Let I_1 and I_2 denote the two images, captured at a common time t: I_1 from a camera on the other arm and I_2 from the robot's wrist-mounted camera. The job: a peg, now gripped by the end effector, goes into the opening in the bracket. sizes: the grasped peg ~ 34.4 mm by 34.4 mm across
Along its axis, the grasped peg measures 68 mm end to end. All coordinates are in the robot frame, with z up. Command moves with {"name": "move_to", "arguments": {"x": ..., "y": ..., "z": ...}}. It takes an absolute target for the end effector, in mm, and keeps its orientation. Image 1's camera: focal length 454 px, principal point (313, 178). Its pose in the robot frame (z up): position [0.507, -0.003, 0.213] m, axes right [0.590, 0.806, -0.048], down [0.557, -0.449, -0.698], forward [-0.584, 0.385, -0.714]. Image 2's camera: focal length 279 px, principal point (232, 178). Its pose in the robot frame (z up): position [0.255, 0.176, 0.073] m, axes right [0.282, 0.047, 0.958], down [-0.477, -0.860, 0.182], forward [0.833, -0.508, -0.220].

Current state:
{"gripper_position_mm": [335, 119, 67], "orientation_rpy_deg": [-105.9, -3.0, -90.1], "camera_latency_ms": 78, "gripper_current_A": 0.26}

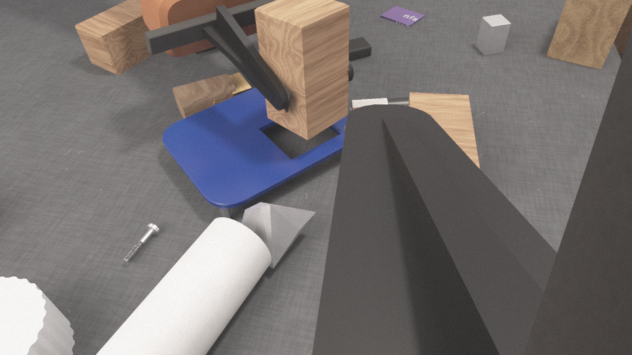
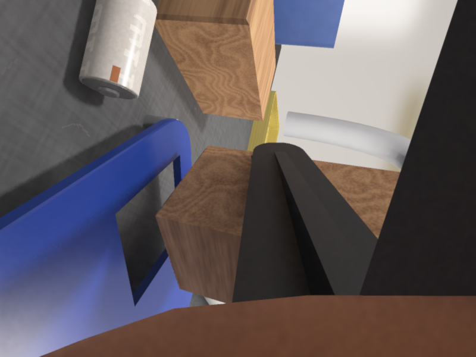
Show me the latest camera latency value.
78 ms
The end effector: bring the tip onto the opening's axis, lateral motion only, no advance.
{"name": "move_to", "arguments": {"x": 331, "y": 114, "z": 67}}
